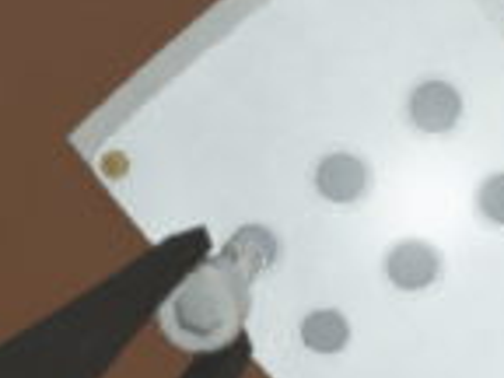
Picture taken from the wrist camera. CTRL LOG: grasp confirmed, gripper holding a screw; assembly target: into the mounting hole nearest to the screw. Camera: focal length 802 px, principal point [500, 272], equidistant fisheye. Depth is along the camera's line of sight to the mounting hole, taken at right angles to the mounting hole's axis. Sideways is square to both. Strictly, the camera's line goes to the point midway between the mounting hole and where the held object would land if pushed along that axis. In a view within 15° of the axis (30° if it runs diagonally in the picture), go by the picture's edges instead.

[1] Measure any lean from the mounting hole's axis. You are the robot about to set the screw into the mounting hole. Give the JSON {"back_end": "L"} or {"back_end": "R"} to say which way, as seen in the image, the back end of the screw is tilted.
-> {"back_end": "L"}
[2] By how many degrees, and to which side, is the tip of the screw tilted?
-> 3° to the right
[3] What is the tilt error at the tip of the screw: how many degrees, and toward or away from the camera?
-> 3° away from the camera
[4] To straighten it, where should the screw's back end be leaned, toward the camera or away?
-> It should be leaned away from the camera.
